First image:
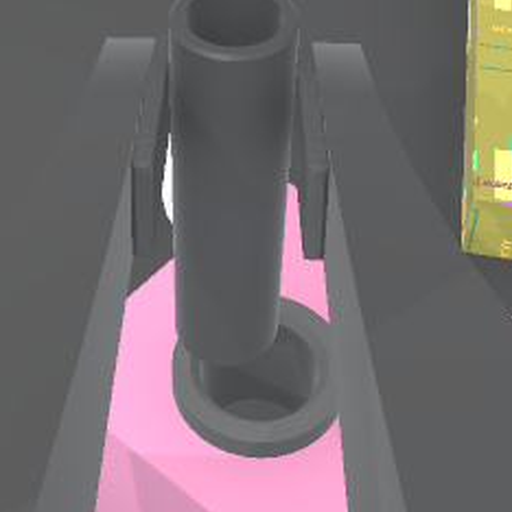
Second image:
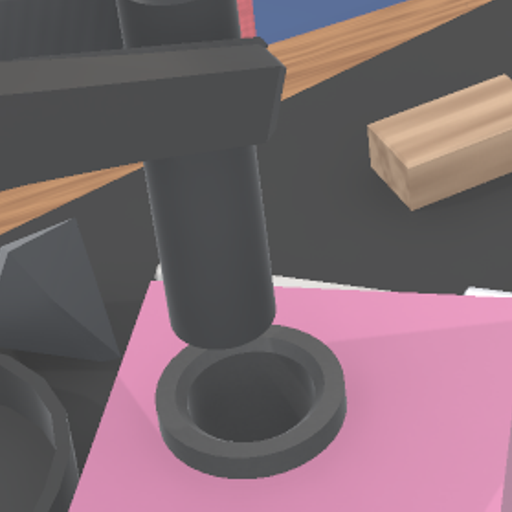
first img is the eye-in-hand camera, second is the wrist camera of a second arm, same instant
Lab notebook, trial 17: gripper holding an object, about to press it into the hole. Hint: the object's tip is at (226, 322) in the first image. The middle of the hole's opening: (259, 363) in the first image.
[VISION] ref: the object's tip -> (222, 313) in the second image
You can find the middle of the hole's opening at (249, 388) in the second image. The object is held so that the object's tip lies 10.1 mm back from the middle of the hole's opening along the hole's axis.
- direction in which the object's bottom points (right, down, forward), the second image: [0.09, 0.84, 0.54]
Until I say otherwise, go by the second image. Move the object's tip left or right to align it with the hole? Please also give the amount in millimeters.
2.1 mm right
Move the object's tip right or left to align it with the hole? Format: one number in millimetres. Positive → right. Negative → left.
2.1
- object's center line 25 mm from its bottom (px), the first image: (229, 203)
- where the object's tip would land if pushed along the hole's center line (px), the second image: (231, 367)
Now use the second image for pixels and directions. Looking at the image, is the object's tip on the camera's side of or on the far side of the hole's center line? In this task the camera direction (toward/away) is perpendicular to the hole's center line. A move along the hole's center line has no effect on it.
far side
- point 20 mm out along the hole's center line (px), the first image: (264, 277)
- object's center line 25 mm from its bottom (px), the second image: (201, 167)
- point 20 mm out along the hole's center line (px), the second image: (233, 276)
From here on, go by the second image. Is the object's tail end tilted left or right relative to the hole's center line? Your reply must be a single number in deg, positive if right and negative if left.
0.0
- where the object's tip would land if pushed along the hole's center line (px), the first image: (225, 364)
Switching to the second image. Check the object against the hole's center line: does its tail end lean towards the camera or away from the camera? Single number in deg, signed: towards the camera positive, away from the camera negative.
0.0
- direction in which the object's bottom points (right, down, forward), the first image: [-0.02, 0.77, 0.64]
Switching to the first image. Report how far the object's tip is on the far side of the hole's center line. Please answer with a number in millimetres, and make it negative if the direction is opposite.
-0.4
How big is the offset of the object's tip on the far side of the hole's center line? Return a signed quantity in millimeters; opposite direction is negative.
-0.4
